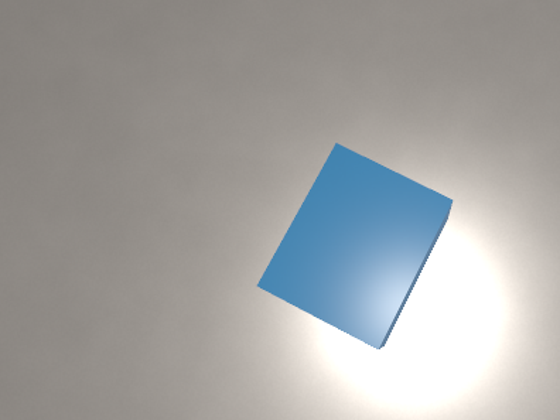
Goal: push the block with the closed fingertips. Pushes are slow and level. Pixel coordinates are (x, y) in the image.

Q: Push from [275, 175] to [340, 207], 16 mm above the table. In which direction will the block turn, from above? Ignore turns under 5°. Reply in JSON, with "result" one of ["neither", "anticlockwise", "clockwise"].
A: {"result": "clockwise"}
